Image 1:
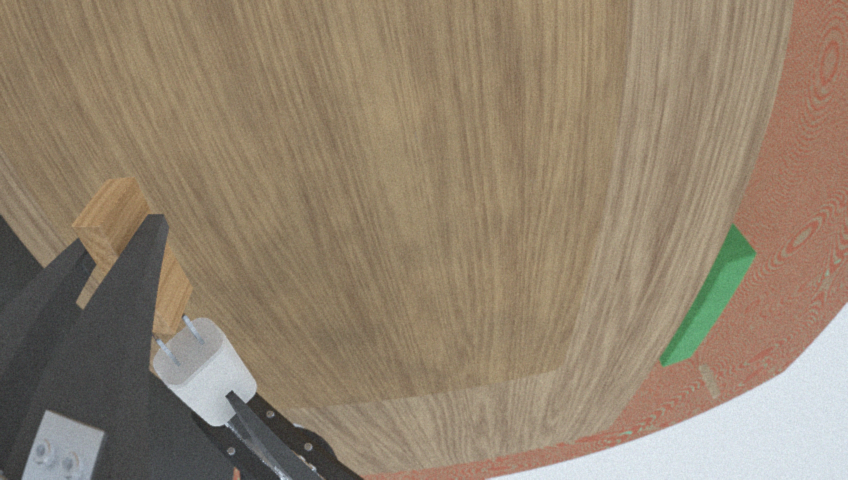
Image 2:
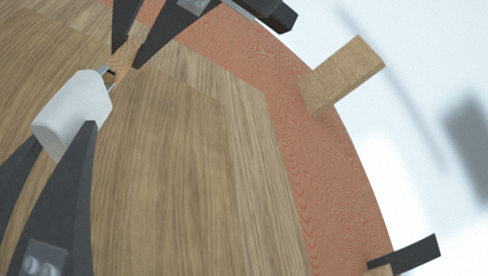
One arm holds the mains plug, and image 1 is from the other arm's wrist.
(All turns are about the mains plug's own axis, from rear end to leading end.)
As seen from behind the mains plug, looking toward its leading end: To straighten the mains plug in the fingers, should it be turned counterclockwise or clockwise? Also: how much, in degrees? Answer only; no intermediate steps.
0°
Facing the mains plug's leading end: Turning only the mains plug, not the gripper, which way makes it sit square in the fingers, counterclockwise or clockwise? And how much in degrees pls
0°
